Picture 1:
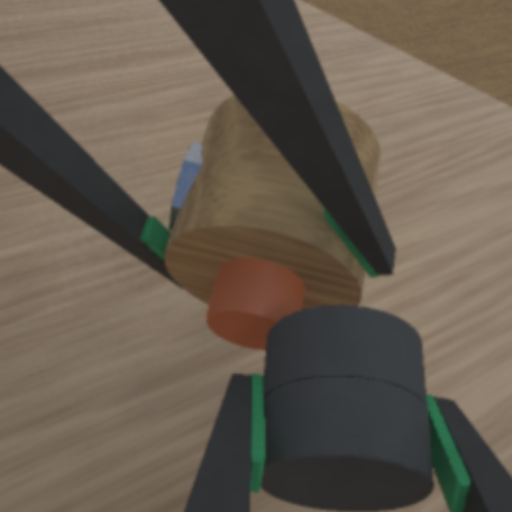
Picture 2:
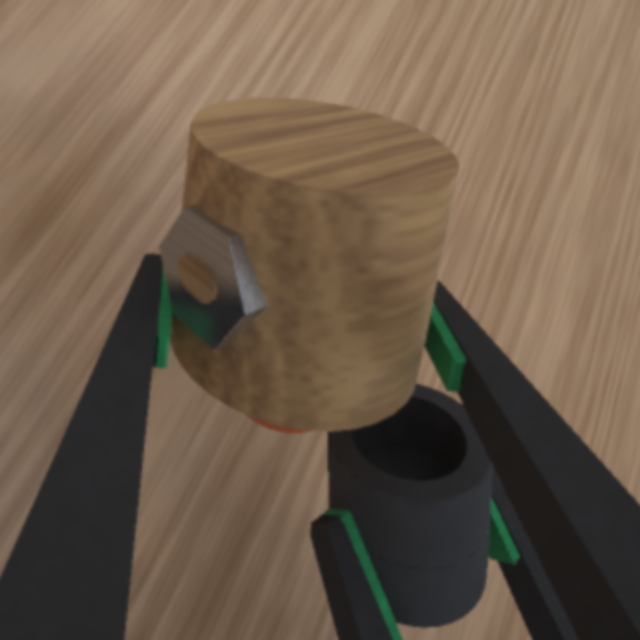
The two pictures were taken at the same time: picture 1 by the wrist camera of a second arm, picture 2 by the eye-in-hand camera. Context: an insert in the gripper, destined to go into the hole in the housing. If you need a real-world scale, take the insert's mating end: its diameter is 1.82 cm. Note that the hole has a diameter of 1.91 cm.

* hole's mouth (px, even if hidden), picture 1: (343, 343)
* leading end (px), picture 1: (249, 331)
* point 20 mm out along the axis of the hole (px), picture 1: (343, 248)
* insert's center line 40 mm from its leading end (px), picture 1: (287, 170)
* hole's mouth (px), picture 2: (407, 434)
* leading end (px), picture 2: (282, 394)
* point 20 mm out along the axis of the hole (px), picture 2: (409, 329)
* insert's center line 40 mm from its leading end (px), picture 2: (315, 176)
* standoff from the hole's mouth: 7 mm
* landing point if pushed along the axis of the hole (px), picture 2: (283, 431)
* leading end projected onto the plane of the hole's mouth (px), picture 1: (246, 366)
